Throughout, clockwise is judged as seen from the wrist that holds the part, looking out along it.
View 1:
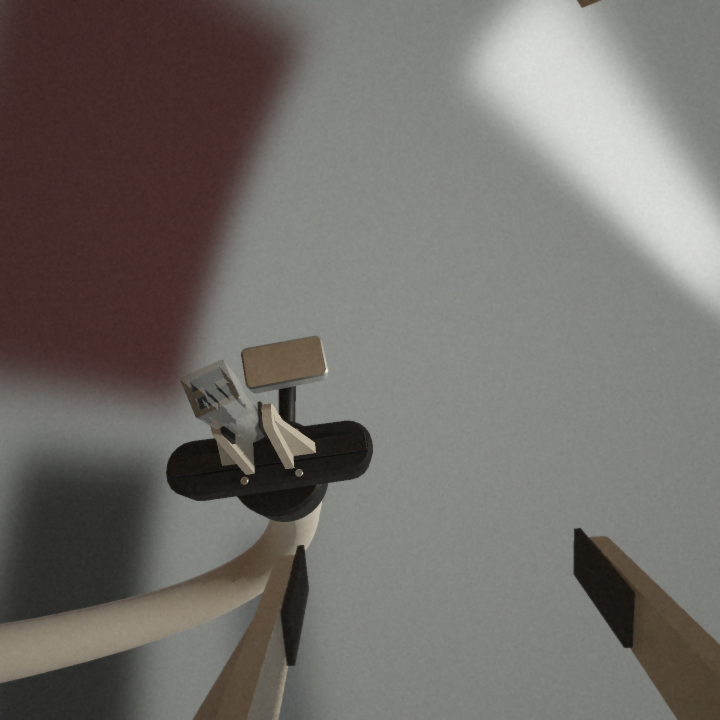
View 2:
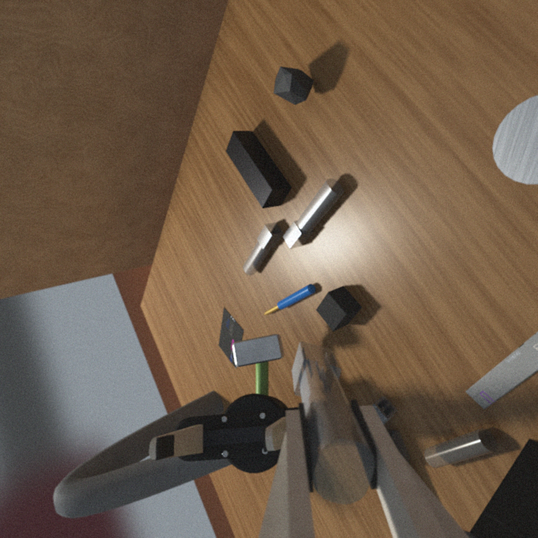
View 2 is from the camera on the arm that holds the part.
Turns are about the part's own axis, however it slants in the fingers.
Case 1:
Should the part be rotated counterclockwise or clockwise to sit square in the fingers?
Counterclockwise
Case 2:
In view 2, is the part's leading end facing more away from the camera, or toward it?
Away
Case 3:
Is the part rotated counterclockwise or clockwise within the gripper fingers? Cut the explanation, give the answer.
Clockwise
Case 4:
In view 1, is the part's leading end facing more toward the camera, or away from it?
Toward
